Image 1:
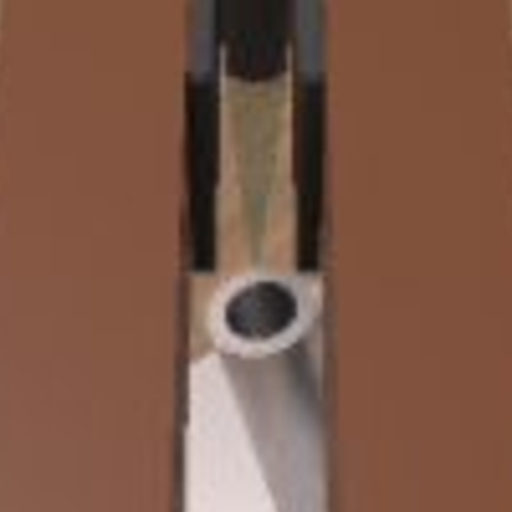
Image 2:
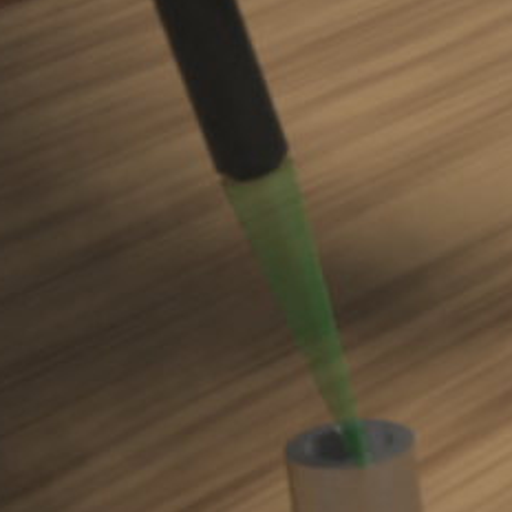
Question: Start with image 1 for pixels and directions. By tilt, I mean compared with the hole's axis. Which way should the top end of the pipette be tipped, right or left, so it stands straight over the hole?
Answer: It should be tipped left.

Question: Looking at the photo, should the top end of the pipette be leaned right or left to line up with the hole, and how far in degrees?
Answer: Left, 11.4°

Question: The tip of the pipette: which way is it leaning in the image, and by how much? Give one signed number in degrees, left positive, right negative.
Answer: 11.4°

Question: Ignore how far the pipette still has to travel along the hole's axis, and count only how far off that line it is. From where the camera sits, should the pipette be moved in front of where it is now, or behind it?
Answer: in front

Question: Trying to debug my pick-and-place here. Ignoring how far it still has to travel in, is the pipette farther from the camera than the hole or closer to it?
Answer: Farther
